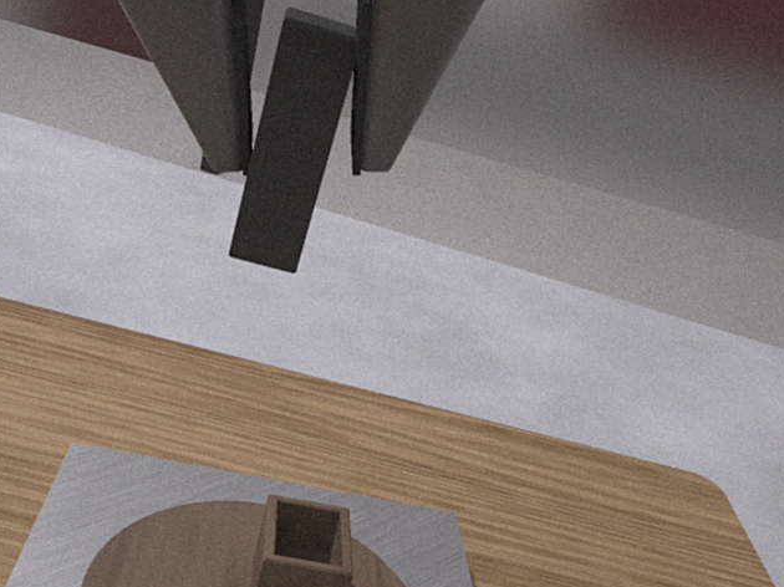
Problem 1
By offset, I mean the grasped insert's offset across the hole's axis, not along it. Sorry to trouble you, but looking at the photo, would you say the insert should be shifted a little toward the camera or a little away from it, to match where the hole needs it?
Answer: toward
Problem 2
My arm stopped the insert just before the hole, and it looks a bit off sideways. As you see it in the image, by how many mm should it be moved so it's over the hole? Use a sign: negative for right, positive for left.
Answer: -18.3 mm
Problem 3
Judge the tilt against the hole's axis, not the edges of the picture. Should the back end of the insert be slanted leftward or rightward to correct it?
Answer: It should be slanted leftward.
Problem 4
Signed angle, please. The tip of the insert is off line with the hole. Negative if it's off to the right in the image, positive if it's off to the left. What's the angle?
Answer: 3.0°
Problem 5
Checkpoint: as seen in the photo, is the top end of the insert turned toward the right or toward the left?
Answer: right
